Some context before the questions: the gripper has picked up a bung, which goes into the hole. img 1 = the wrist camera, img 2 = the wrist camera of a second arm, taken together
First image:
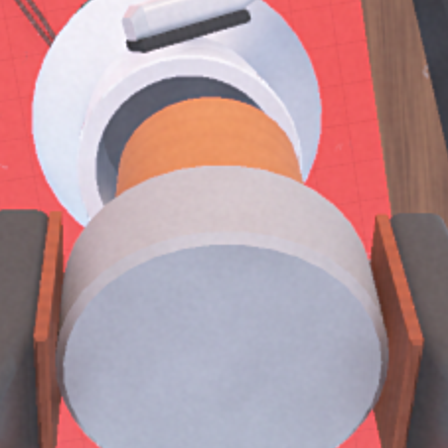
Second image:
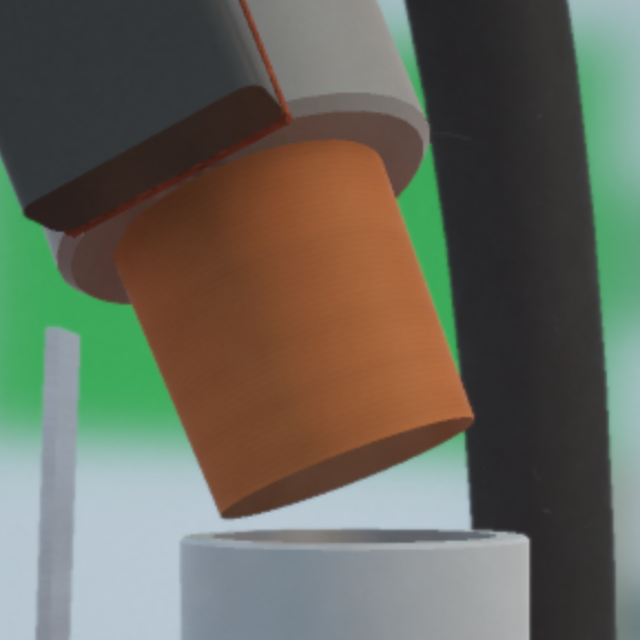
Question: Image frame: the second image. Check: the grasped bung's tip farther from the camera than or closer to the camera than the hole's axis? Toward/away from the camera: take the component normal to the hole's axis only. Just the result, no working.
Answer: closer
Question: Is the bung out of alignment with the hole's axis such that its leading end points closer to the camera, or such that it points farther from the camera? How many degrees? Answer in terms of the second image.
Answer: closer, 6.3°
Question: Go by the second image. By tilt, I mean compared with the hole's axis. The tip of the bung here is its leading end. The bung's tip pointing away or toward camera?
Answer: toward
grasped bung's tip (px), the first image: [208, 176]
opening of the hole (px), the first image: [189, 168]
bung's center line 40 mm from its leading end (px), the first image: [221, 366]
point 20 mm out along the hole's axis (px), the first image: [196, 197]
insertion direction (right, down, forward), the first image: [-0.02, -0.18, 0.98]
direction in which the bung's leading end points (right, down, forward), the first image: [0.00, -0.53, 0.85]
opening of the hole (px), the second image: [353, 535]
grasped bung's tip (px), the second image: [347, 470]
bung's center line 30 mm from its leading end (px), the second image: [236, 184]
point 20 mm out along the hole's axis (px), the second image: [352, 327]
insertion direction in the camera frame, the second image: [0.00, 1.00, 0.02]
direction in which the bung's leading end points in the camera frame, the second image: [0.35, 0.93, -0.10]
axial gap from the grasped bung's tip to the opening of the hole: 6 mm
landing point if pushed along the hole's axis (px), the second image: [347, 536]
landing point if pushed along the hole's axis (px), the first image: [205, 168]
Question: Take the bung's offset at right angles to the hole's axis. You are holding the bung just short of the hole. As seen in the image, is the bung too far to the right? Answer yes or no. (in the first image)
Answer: Yes
